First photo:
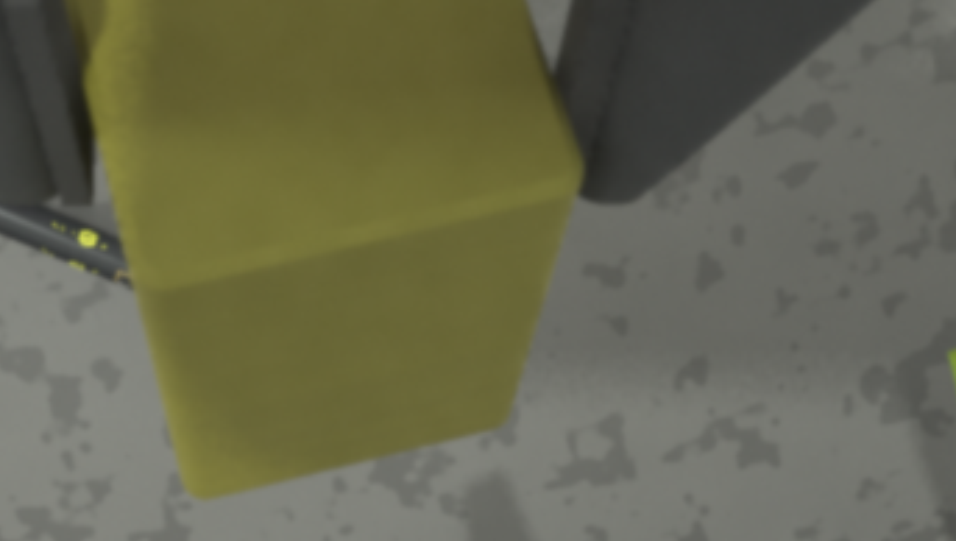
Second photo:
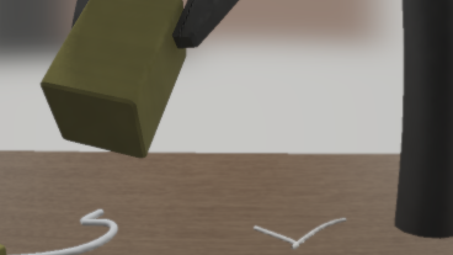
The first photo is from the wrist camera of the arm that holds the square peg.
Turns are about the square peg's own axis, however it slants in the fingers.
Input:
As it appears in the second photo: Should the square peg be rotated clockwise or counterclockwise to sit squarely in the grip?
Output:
counterclockwise

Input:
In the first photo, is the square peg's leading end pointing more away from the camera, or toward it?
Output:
away

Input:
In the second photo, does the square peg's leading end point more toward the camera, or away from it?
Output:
toward

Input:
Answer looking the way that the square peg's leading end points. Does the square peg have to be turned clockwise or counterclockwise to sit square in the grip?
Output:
clockwise
